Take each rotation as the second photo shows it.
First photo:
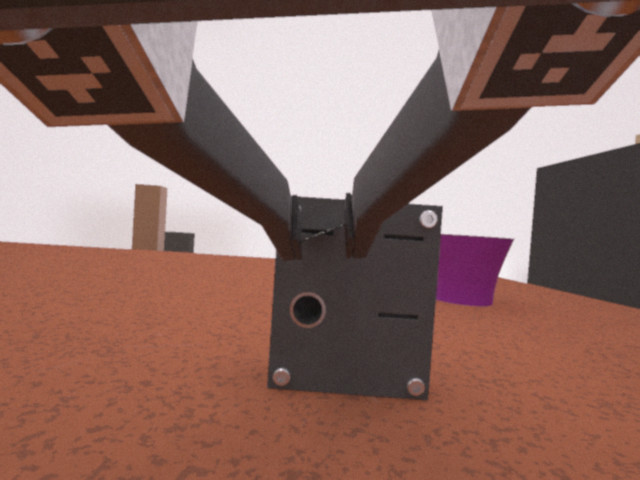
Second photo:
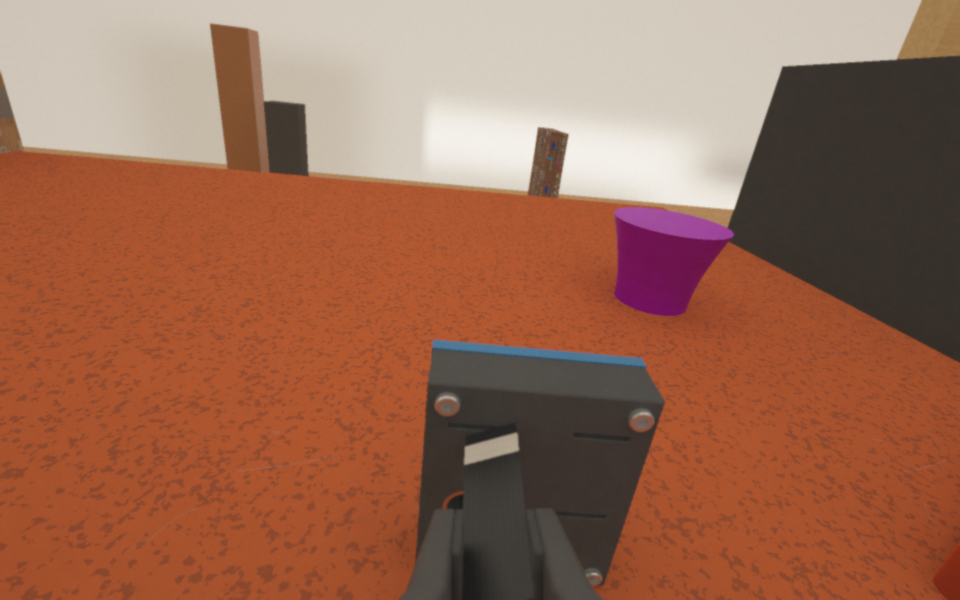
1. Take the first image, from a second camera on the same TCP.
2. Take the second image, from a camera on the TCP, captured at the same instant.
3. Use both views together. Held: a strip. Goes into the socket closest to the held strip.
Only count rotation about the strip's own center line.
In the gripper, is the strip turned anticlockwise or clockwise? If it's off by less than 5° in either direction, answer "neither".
anticlockwise
